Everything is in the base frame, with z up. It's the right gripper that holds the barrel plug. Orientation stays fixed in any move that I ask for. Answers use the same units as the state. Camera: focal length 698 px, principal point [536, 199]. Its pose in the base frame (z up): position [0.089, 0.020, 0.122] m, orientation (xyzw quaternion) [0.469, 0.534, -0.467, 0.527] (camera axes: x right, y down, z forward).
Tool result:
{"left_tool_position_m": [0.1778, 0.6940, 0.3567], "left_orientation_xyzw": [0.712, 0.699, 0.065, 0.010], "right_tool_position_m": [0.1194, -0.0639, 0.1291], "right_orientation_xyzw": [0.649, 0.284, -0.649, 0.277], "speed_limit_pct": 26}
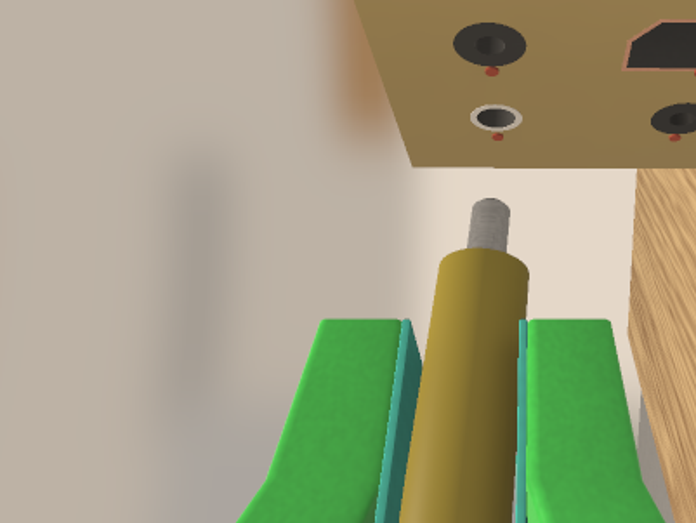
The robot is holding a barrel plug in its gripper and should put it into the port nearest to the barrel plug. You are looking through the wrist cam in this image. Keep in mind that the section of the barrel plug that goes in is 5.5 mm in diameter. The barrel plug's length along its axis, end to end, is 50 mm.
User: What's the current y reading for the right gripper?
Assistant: -0.0639 m
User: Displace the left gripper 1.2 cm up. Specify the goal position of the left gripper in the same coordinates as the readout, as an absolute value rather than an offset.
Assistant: [0.1778, 0.6940, 0.3687]
